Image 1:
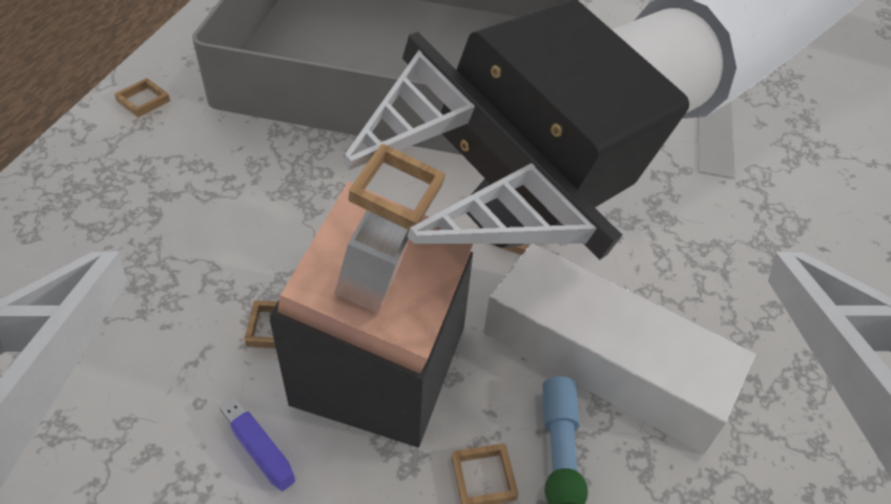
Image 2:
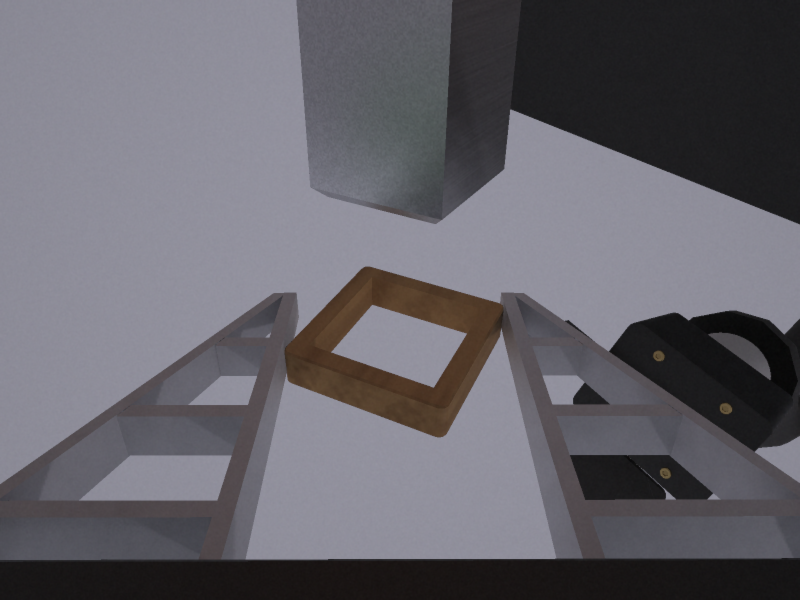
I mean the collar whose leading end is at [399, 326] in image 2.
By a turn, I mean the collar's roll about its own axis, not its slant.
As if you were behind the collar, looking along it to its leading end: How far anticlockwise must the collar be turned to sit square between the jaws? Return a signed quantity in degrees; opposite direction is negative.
-26

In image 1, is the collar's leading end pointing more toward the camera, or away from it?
Away

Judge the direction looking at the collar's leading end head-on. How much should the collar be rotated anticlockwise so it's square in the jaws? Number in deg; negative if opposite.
+26
